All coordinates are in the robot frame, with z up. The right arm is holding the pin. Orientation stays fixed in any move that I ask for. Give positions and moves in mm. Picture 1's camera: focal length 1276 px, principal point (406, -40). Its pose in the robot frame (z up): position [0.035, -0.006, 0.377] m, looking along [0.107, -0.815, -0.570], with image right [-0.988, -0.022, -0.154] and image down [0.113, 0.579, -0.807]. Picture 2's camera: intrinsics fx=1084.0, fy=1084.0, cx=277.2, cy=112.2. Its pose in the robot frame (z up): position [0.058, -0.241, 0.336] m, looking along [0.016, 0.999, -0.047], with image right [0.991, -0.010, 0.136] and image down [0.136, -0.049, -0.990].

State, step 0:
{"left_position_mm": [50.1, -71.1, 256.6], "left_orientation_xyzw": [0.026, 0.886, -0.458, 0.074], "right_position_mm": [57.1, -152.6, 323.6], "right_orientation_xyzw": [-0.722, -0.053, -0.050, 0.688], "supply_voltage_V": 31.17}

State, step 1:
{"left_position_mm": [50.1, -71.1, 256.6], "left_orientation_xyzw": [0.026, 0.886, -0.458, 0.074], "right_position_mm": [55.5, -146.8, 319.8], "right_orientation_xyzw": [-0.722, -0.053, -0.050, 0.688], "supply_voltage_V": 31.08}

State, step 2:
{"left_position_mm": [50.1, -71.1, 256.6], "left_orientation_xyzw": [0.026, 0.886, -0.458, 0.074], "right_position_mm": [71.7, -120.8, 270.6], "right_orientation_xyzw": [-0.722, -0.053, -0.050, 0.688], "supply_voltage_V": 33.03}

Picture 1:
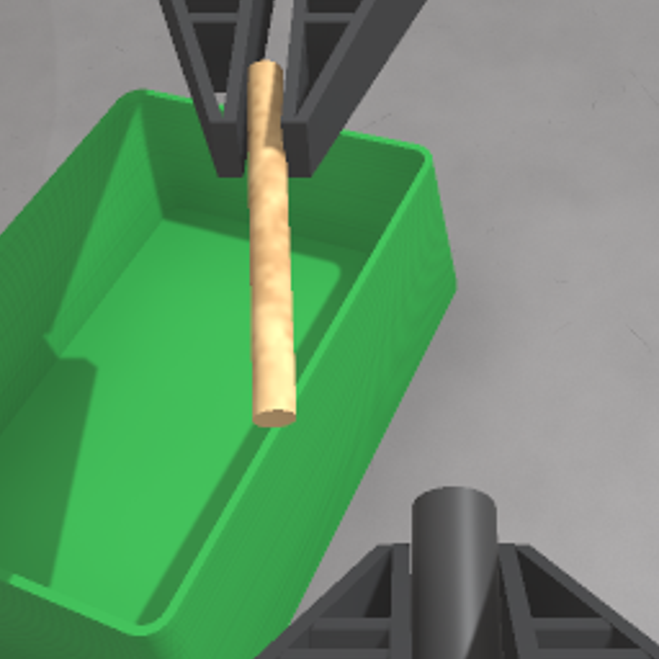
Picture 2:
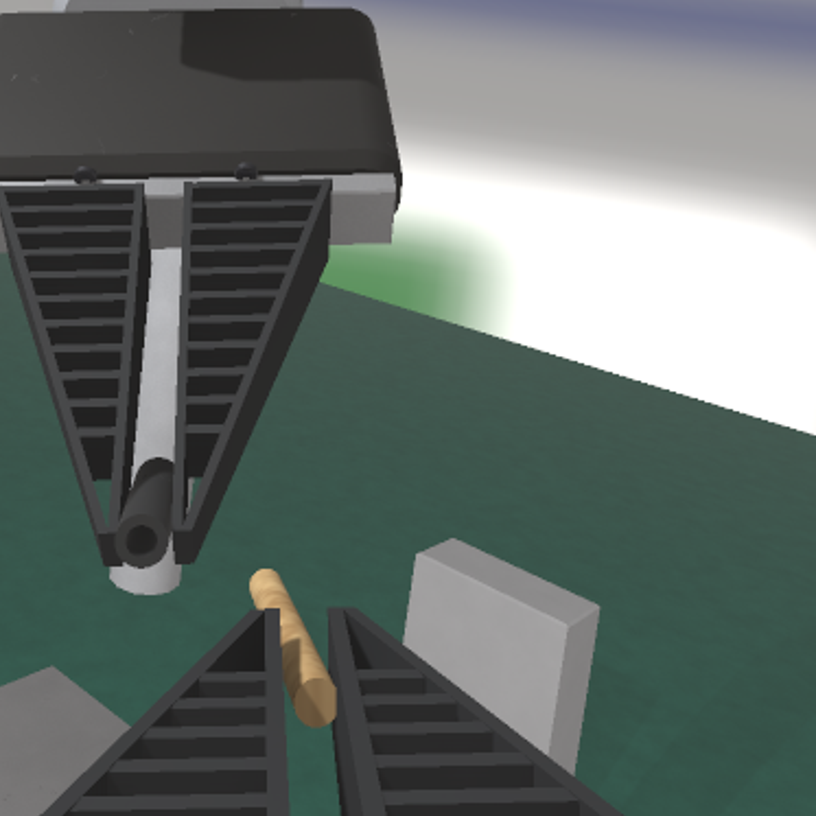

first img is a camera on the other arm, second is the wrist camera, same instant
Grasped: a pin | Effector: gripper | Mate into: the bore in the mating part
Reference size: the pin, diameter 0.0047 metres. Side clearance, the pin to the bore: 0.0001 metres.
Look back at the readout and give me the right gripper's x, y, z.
[71.7, -120.8, 270.6]

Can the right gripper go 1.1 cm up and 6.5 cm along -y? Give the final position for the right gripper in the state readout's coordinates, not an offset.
[71.7, -185.8, 281.6]

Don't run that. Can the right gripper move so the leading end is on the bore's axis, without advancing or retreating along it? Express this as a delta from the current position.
[-19.1, 0.0, -0.4]

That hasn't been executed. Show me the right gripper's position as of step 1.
[55.5, -146.8, 319.8]

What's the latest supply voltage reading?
33.03 V
